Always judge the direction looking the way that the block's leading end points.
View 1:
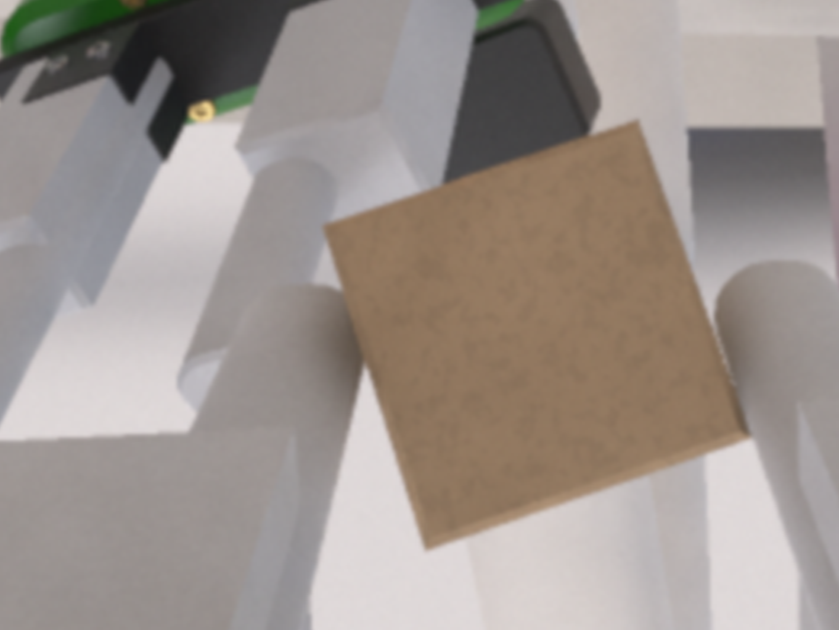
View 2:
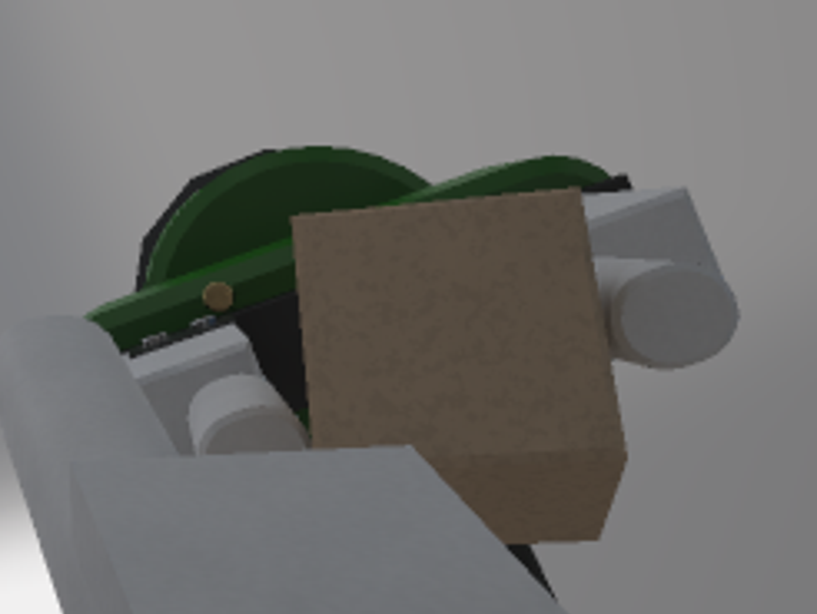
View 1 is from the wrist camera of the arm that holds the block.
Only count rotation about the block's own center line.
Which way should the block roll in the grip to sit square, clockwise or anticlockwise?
clockwise
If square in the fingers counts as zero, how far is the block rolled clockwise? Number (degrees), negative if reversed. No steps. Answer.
-16
